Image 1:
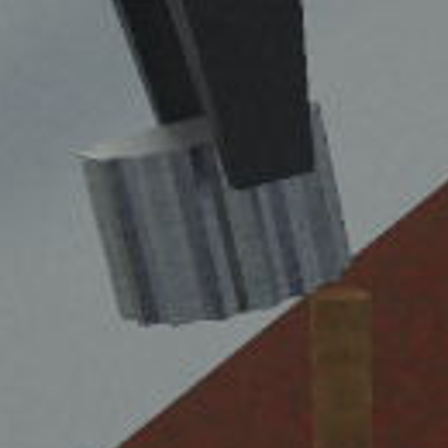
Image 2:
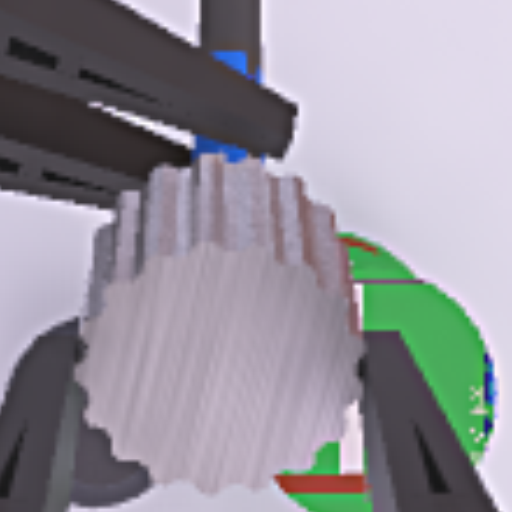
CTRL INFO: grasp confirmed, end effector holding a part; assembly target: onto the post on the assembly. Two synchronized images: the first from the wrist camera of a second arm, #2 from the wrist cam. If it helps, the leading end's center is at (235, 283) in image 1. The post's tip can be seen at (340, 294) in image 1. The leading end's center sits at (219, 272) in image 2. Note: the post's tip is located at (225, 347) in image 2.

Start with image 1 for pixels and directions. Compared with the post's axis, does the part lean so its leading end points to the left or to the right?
right
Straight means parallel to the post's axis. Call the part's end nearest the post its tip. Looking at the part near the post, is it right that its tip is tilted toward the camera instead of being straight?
No
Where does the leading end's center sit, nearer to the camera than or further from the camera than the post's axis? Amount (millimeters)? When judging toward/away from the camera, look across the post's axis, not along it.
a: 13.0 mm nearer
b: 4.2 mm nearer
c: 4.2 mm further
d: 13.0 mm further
b
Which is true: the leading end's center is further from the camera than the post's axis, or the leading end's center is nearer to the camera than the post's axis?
nearer
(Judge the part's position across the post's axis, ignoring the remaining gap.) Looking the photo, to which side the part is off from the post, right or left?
Left
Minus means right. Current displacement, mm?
12.0 mm
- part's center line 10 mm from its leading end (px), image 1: (216, 199)
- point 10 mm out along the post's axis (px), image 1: (338, 211)
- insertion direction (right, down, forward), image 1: [0.02, 0.99, 0.16]
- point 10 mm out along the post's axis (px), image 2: (224, 415)
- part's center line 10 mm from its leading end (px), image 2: (220, 324)
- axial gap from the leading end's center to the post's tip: 2.7 mm
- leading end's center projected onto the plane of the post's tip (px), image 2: (219, 255)
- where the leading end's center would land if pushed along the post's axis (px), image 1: (236, 306)
